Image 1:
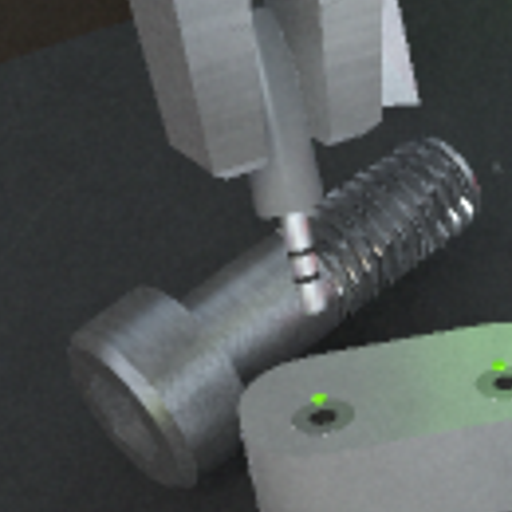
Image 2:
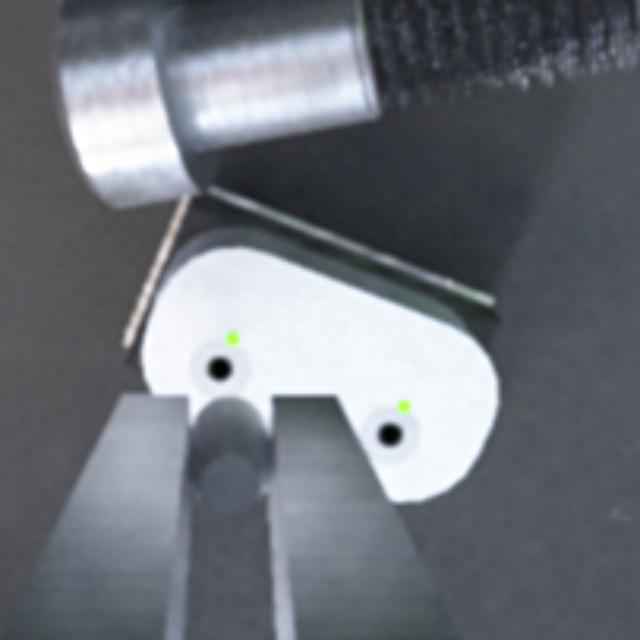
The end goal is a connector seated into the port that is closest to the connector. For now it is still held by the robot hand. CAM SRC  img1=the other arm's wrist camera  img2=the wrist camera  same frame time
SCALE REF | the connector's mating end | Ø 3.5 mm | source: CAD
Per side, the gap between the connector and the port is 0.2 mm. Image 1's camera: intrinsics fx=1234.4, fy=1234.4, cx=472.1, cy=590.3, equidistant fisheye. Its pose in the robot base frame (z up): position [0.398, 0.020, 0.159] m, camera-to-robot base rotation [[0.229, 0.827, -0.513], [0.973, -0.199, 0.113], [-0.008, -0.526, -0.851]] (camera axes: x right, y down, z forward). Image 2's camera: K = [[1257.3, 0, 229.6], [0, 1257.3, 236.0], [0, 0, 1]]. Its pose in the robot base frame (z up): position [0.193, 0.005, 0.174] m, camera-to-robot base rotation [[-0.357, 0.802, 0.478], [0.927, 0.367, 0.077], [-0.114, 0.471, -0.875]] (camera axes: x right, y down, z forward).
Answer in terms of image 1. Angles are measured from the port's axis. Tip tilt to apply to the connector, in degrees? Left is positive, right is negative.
+4°
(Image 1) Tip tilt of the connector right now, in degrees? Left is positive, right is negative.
-4°
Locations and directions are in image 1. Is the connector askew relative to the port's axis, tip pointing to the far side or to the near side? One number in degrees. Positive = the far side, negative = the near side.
-9
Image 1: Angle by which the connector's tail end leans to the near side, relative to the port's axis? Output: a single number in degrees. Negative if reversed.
-9
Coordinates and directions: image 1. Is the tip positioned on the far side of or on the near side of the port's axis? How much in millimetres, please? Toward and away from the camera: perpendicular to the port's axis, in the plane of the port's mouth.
0.2 mm to the far side
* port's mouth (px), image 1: [323, 417]
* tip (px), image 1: [315, 309]
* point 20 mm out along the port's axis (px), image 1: [300, 284]
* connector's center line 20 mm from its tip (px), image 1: [280, 160]
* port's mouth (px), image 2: [219, 369]
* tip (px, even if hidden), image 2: [229, 411]
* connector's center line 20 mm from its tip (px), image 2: [229, 443]
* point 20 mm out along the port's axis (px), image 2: [218, 419]
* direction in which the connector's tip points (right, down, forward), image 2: [0.00, -0.03, 1.00]
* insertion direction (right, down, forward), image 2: [0.00, -0.20, 0.98]
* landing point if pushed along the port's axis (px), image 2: [229, 371]
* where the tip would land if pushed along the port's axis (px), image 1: [332, 414]
